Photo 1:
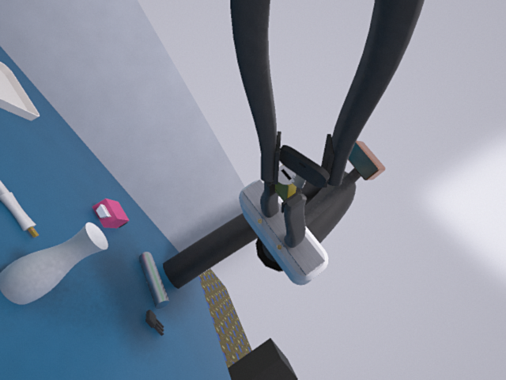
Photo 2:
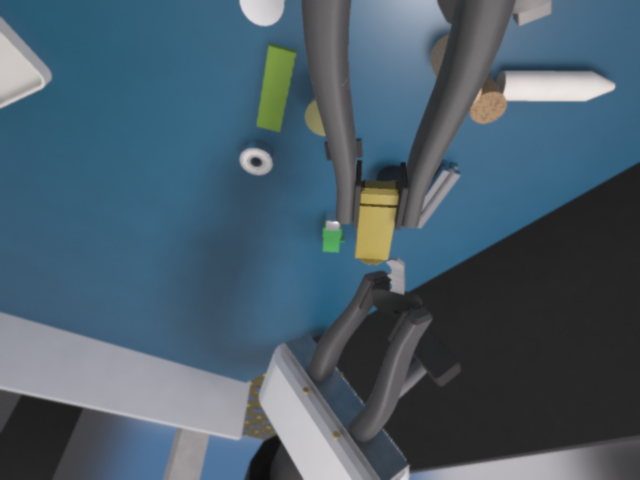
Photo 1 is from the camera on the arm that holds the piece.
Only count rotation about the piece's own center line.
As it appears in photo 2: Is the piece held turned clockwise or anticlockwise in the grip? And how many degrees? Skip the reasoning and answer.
Anticlockwise, 31.2°
